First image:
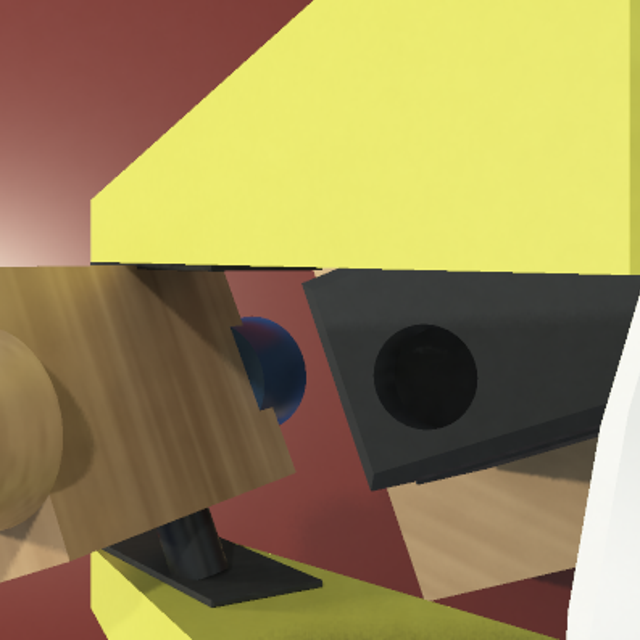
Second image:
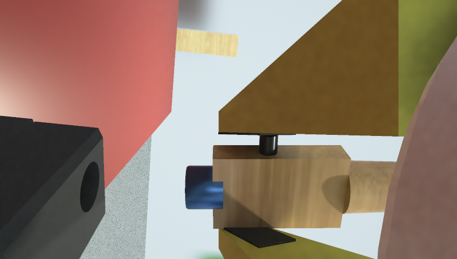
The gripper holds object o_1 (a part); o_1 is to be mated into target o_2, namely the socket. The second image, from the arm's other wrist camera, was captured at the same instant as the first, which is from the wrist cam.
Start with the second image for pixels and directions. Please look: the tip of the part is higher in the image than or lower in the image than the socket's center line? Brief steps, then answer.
Tip at [186, 187], socket at [90, 186]
Gap along the axis ≈ 25.1 mm
Pushed straight in, it lands at [104, 179]
Its miss has a component of 8.9 px toward the top of the picture
Scale that way ≈ 3.56 px/mm
Offset = 8.9 / 3.56 = 2.5 mm
=> higher
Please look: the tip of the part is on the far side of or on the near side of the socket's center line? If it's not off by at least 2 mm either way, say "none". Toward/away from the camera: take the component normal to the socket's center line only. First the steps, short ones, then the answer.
The second image: tip at [186, 187], socket at [90, 186]
The first image: tip at [256, 372], socket at [424, 376]
Let g be the gap along the axis, d the offset away from the second image's camera, and s the offset downward in the second image
s ≈ -2.5 mm
In the second image it looks 27.3 mm out along the axis: 0.95 g + 0.32 d = 27.3
In the first image it looks 18.8 mm out along the axis: 0.32 g + 0.92 d - 0.21 s = 18.8
Solving: g = 25.0 mm, d = 11.2 mm
=> far side
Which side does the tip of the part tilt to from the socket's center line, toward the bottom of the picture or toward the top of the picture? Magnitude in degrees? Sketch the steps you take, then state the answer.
Tip at [186, 187]
50 mm back along its center line: [349, 186]
If it were straight, that would be at [349, 203]
The difference has a component of 16.6 px toward the top of the picture
At about 3.29 px/mm, that's 16.6 / 3.29 = 5.0 mm
Its tail end leans asin(5.0 / 50) = 6° that way, so its tip points toward the bottom of the picture
=> 6° down
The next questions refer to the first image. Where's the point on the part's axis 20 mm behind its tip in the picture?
[164, 391]
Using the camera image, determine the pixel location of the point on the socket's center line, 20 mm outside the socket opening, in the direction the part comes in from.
[366, 375]
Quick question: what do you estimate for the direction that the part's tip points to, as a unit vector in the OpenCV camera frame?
[0.57, 0.00, 0.82]
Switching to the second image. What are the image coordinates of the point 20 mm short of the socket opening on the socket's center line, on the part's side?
[164, 193]
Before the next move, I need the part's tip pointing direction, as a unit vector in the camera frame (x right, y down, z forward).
[-1.00, 0.00, -0.03]
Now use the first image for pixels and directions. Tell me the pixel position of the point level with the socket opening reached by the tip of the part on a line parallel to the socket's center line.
[341, 374]
